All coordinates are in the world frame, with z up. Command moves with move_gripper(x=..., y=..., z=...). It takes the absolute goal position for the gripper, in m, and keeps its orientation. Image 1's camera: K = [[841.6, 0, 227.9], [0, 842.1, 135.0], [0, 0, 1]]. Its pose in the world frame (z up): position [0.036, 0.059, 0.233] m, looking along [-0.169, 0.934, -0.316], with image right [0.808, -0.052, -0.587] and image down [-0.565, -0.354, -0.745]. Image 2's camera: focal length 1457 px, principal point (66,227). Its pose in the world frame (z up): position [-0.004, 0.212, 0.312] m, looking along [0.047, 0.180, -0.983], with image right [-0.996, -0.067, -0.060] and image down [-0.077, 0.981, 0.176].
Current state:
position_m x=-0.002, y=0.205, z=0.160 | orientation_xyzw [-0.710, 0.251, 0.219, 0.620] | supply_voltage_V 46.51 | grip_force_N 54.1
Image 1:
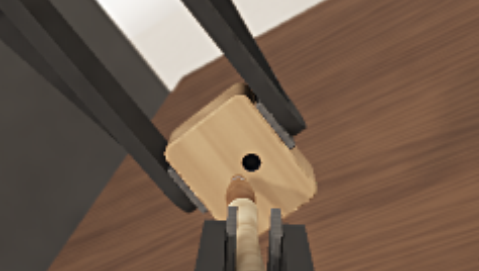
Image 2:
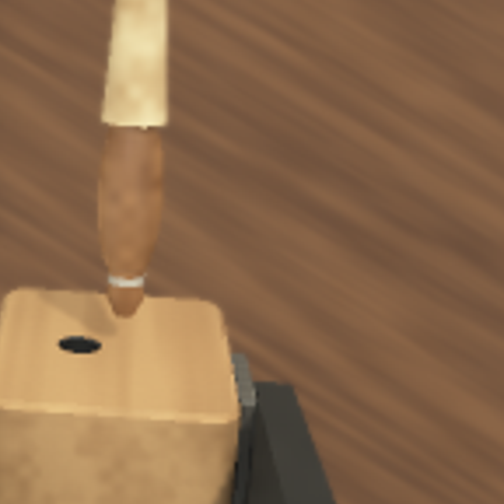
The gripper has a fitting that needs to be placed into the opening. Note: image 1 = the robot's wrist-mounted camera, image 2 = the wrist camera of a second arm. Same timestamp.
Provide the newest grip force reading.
54.1 N
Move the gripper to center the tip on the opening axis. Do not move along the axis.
move_gripper(x=0.003, y=0.205, z=0.161)
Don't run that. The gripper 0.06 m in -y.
move_gripper(x=-0.002, y=0.145, z=0.160)
